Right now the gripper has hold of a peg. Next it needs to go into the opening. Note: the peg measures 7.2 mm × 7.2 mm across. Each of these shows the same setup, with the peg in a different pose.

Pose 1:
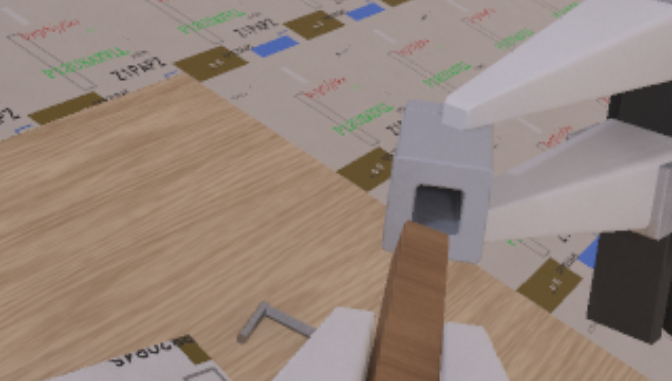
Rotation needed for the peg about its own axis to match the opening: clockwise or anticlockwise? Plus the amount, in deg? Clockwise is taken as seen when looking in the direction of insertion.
anticlockwise, 12°
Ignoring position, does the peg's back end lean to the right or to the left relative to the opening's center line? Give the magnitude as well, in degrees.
0°
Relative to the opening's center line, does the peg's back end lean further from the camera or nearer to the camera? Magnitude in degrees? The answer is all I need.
nearer, 7°
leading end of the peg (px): [420, 249]

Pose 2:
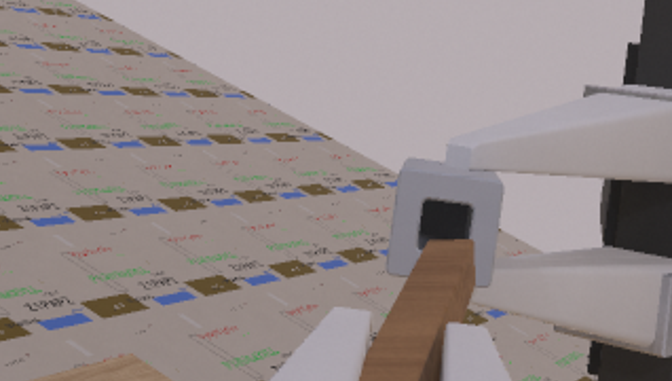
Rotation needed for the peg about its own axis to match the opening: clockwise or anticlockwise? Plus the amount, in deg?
clockwise, 10°
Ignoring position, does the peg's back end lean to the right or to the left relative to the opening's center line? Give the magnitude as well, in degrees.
left, 6°
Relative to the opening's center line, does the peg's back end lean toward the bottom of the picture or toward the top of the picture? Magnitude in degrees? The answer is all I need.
down, 6°
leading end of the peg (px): [451, 263]

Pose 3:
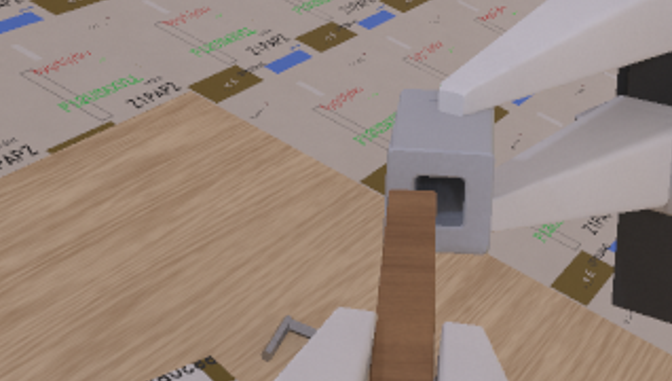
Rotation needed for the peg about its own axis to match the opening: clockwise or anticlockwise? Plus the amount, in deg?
0°
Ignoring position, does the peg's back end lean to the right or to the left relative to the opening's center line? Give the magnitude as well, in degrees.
right, 2°
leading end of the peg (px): [411, 212]
